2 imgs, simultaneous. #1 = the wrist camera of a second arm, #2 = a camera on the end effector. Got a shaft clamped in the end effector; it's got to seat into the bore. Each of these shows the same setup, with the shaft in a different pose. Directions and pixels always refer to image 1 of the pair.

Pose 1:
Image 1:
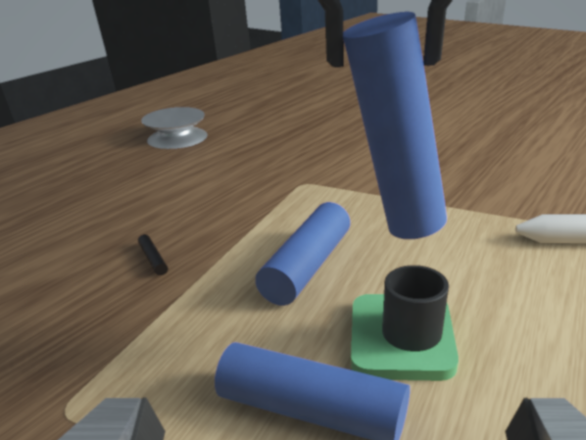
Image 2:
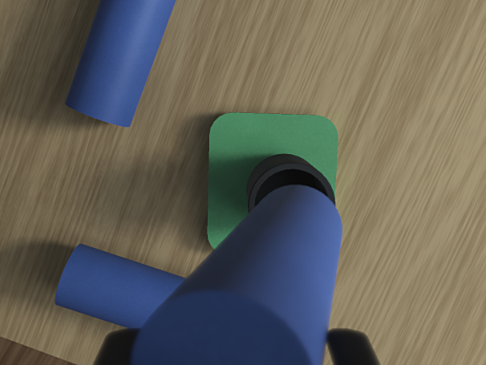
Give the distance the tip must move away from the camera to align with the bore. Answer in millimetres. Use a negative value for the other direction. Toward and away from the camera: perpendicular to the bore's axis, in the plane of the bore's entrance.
0.5
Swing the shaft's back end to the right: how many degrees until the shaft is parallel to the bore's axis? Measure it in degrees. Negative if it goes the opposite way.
13
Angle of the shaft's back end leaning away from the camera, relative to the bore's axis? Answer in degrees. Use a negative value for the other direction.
-3
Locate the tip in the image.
(417, 222)
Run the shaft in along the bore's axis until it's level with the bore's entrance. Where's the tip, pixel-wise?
(412, 282)

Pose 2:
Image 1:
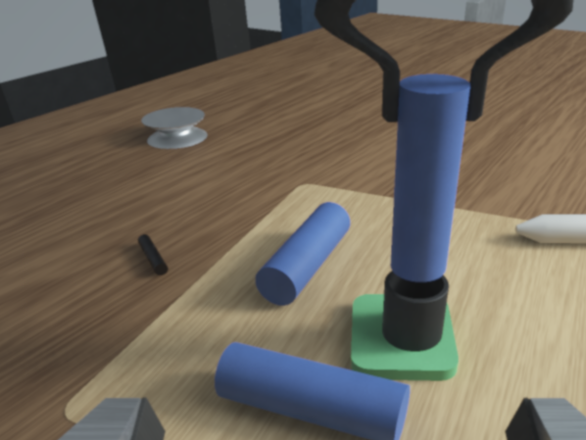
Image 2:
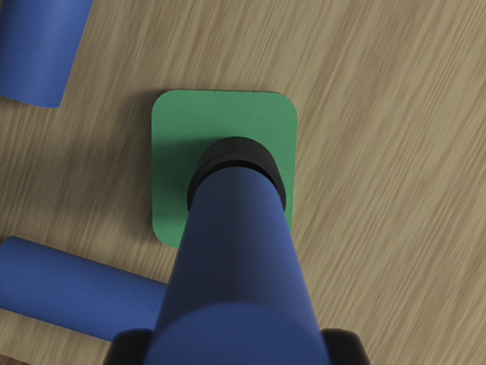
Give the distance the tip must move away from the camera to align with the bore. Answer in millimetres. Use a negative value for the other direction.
0.0
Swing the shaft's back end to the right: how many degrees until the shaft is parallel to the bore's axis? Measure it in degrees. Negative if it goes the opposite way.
0
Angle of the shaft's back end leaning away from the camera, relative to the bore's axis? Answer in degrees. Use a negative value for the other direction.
0
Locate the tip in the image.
(418, 265)
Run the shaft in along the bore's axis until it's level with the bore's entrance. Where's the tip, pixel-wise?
(416, 282)
